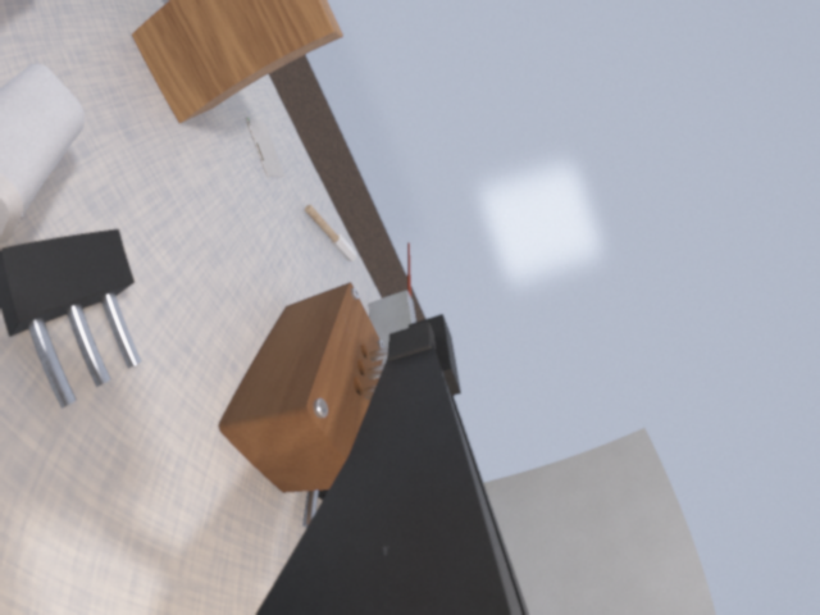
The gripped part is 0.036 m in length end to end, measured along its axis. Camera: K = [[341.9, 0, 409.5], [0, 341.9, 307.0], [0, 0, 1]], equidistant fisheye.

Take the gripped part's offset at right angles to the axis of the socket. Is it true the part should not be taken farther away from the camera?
No
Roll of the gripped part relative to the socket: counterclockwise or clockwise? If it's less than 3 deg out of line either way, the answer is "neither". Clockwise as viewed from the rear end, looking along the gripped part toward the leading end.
neither
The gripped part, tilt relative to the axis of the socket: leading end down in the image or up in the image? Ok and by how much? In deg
0.0 deg
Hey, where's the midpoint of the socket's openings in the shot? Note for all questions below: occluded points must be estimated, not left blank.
x=361, y=367
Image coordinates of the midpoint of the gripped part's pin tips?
x=368, y=374
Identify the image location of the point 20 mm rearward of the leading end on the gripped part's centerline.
x=413, y=361
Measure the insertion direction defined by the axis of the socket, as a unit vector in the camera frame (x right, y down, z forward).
[-0.94, 0.30, 0.17]
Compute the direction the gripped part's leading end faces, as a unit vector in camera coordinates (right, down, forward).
[-0.94, 0.30, 0.17]
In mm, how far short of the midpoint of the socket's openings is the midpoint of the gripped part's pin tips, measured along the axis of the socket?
3.9 mm
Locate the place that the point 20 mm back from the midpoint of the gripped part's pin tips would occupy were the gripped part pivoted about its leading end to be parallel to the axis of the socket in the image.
x=413, y=361
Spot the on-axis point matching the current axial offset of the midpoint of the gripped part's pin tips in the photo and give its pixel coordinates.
x=369, y=365
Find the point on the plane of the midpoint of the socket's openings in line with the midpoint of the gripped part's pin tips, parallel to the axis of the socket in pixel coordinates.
x=360, y=376
